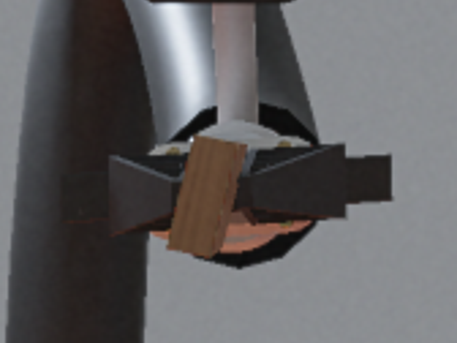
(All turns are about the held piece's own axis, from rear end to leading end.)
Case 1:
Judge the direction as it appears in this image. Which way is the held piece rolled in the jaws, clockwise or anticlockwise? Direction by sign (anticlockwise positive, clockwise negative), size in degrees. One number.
-15
